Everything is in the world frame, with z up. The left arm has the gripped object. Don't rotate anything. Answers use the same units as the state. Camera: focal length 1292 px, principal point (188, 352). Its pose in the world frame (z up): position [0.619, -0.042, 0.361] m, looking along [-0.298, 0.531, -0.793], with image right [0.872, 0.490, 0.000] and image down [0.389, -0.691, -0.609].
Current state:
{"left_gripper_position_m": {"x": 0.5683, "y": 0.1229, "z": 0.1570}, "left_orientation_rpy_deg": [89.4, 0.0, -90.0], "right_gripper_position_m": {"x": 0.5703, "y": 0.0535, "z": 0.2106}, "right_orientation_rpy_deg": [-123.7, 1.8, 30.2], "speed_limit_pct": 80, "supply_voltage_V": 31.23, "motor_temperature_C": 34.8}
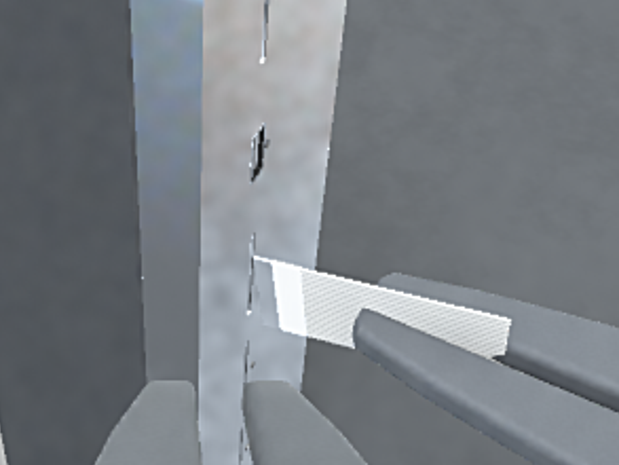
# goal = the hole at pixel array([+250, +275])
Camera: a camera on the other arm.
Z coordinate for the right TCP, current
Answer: 0.2106 m

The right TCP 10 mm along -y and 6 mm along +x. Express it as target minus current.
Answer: {"x": 0.0060, "y": -0.0100, "z": 0.0000}
